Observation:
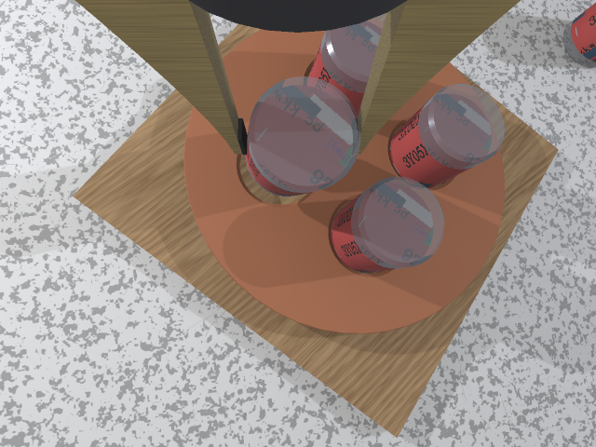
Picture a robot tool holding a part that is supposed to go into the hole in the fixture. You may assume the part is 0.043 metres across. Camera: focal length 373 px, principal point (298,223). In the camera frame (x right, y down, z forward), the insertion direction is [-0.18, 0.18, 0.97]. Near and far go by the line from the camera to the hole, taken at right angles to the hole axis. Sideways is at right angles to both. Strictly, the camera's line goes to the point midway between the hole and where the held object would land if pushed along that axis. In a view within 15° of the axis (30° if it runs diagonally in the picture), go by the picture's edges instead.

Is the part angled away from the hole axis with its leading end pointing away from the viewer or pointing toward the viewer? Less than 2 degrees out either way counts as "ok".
Away
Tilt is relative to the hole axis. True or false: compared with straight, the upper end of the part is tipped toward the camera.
True
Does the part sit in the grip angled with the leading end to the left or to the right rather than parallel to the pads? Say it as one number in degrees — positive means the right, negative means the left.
-9
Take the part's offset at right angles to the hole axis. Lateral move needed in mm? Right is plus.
-1.4 mm
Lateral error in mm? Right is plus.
1.4 mm
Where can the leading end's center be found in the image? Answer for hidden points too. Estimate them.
(286,155)
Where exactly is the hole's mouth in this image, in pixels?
(279,165)
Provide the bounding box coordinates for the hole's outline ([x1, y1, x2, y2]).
[240, 128, 317, 203]
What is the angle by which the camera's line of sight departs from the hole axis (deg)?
20 degrees
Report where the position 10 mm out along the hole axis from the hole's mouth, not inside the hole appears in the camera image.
(282,159)
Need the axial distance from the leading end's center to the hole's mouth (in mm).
15.8 mm
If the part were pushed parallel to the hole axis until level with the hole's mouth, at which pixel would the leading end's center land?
(282,165)
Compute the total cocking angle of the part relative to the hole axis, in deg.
12 degrees
